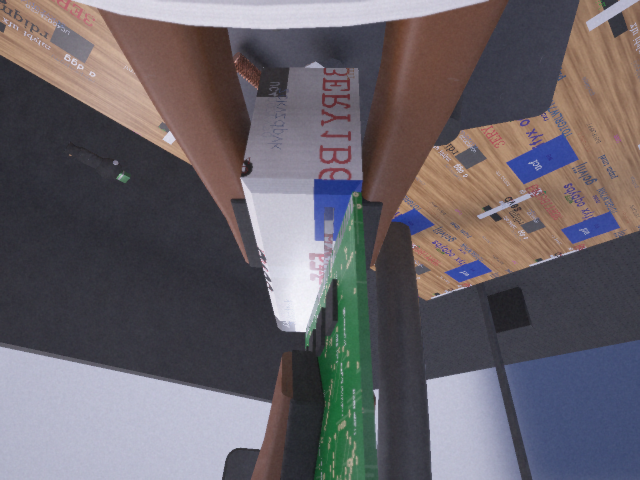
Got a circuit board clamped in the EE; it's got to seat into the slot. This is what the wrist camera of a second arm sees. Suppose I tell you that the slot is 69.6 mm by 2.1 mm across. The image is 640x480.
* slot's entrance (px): (327, 284)
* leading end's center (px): (325, 279)
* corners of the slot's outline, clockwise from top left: (324, 209), (334, 210), (328, 329), (322, 329)
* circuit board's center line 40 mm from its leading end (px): (324, 462)
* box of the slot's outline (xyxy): [322, 209, 334, 329]
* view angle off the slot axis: 62.8 degrees
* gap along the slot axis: 3.9 mm
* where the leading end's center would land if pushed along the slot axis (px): (325, 266)

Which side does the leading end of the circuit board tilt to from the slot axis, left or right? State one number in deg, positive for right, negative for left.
-1.1

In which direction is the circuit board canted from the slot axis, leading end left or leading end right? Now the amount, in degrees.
left, 1.1 degrees

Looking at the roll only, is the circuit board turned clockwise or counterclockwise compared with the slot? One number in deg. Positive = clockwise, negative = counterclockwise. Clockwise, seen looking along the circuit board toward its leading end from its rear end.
8.8

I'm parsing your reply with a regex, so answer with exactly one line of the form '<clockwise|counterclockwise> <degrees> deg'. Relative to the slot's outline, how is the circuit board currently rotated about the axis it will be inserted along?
clockwise 8.8 deg

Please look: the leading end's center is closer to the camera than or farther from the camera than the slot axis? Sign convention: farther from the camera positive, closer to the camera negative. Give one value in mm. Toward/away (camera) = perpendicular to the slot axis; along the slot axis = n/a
-10.5

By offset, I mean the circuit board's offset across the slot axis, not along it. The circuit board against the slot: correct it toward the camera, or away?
away

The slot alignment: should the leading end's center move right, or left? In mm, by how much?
right, 0.5 mm
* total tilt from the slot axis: 1.2 degrees
